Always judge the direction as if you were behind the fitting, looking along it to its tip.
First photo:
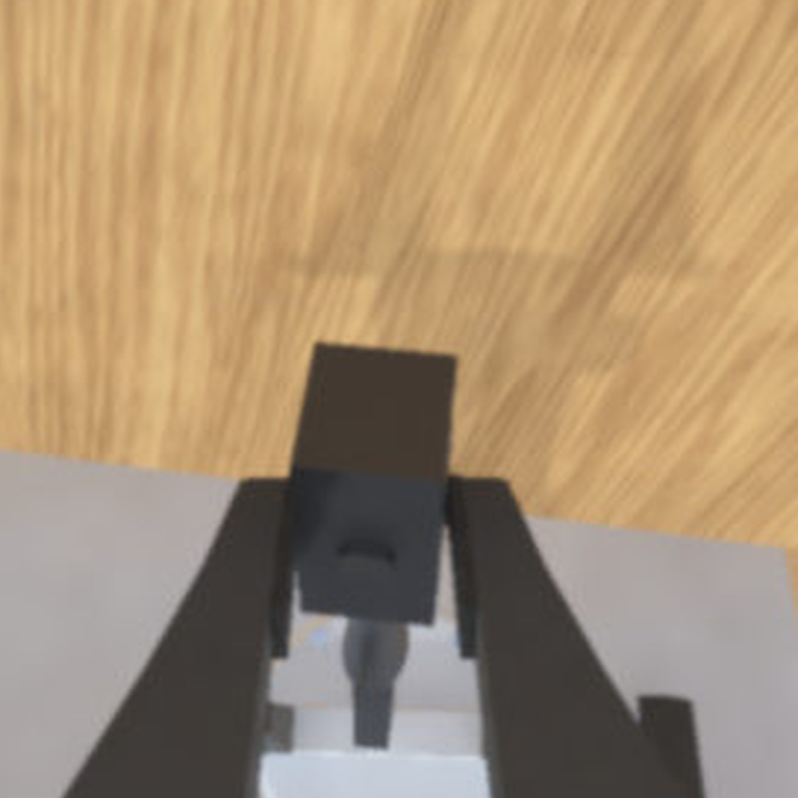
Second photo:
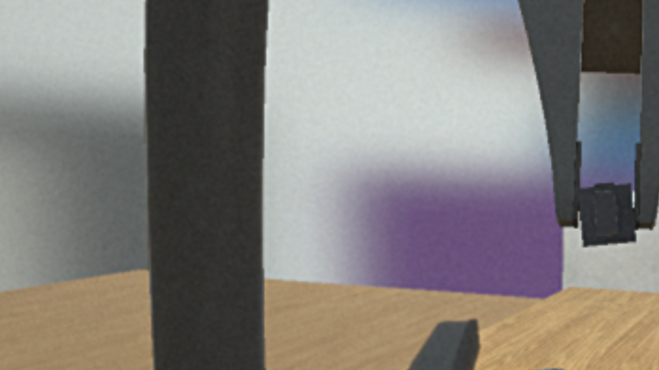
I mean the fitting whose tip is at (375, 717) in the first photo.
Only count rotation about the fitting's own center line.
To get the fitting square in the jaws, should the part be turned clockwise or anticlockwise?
anticlockwise
